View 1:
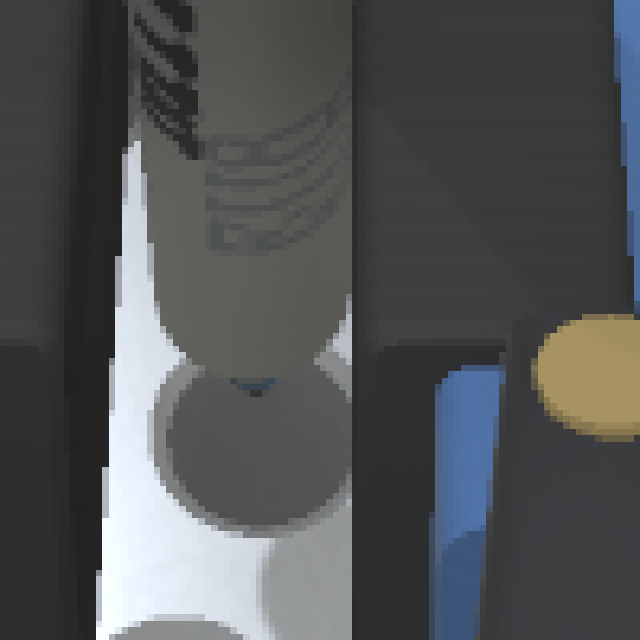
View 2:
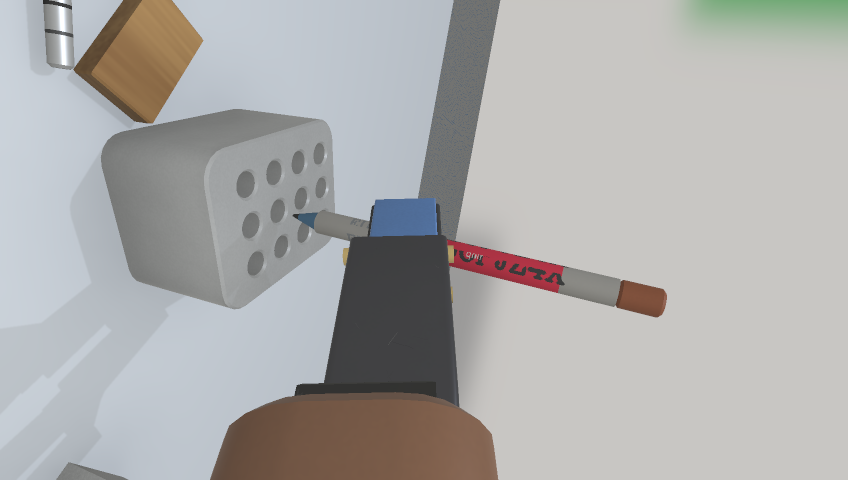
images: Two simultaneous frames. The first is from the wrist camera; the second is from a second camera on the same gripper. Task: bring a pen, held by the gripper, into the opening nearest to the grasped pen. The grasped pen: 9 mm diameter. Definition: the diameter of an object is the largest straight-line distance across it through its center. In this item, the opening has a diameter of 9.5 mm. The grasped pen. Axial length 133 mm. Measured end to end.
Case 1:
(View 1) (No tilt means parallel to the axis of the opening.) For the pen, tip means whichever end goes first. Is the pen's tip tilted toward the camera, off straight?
No.
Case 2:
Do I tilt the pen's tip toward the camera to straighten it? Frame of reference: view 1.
Yes.
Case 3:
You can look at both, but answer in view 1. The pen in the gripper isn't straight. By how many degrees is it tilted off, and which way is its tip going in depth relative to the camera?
2°, tip away from the camera
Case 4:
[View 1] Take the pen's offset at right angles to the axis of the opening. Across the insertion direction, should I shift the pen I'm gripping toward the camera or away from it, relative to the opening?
I should shift it away from the camera.
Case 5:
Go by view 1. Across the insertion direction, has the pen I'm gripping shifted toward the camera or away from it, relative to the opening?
It has shifted toward the camera.
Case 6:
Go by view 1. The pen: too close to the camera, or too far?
Too close
